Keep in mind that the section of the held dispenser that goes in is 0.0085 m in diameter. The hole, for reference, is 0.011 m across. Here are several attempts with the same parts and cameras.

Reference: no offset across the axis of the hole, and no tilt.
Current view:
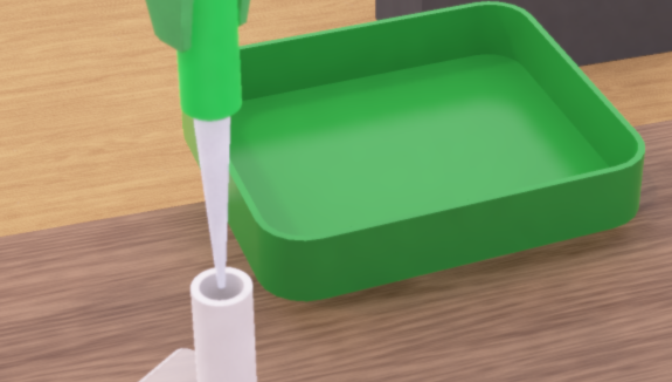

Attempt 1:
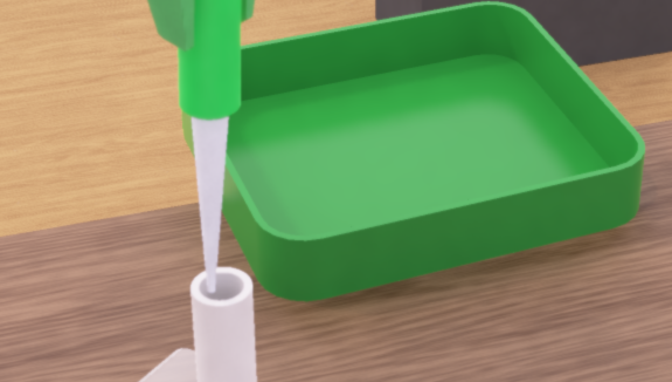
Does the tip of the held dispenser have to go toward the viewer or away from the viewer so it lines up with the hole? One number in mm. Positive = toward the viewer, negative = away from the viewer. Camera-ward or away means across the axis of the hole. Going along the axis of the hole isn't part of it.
-3.2
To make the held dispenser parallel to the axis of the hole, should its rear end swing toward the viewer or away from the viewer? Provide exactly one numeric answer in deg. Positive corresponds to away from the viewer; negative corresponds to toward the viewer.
-2
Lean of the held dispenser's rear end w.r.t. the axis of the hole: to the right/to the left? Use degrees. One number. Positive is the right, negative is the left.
2
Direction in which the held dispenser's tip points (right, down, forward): [-0.08, 0.85, 0.51]
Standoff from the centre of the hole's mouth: 1.5 mm

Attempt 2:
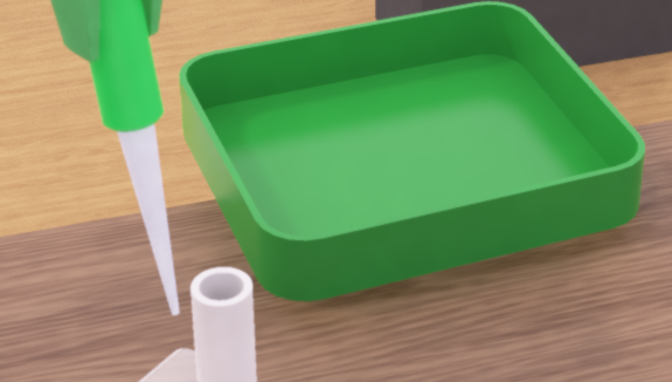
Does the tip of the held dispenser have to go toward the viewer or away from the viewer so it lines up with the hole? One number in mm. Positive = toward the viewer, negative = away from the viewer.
-8.8
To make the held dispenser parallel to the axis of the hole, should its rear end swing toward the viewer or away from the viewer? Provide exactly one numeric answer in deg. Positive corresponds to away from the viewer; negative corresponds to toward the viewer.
-8
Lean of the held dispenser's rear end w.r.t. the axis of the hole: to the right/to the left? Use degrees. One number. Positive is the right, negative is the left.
-7
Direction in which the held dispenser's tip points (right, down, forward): [0.10, 0.89, 0.45]
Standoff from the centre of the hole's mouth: 0.3 mm
